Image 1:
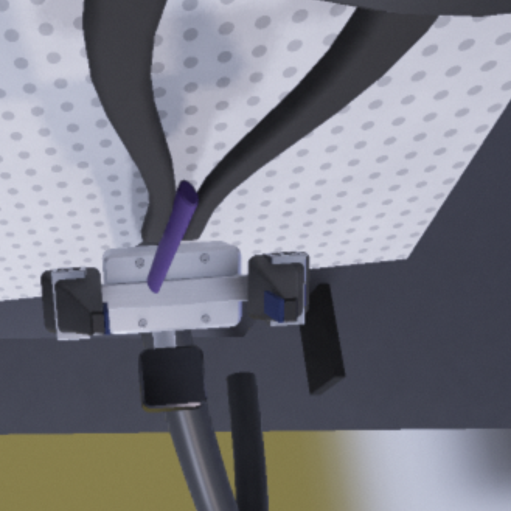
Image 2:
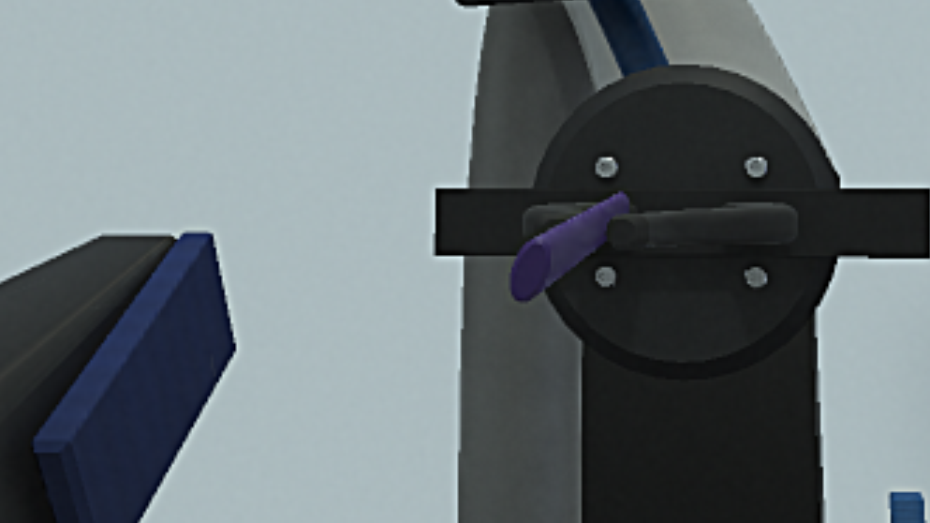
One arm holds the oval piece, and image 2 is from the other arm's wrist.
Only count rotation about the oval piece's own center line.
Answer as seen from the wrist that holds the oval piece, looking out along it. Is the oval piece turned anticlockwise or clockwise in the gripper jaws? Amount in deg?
Anticlockwise, 21°
